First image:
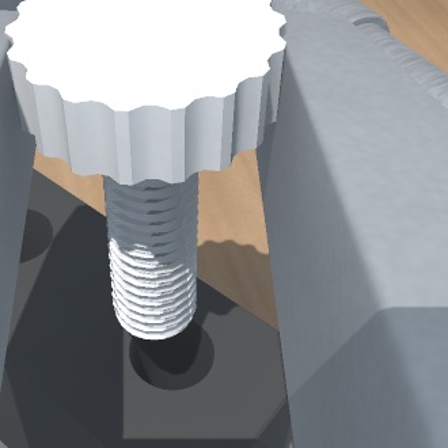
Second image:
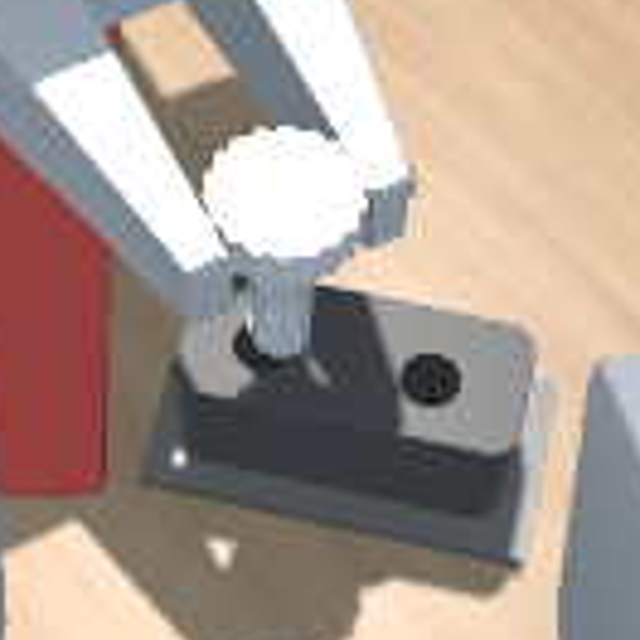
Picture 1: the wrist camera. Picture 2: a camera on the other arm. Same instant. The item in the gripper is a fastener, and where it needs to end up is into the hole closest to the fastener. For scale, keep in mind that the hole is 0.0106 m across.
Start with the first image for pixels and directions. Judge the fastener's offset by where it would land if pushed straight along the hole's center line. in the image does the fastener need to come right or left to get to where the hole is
right
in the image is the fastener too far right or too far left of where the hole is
too far left
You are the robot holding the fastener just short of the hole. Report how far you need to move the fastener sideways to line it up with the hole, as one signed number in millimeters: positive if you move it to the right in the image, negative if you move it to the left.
+2.2 mm
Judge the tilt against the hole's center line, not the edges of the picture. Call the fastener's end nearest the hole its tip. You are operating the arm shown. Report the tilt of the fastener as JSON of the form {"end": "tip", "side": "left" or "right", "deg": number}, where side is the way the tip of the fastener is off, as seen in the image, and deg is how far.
{"end": "tip", "side": "right", "deg": 2}
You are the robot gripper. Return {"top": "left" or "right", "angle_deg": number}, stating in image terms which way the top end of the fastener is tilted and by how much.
{"top": "left", "angle_deg": 2}
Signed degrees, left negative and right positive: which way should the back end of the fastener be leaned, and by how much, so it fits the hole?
+2°
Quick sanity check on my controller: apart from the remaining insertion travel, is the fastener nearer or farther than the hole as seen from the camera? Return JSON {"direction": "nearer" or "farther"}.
{"direction": "farther"}
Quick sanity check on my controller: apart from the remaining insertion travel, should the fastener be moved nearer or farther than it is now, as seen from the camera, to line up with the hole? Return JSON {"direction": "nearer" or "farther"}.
{"direction": "nearer"}
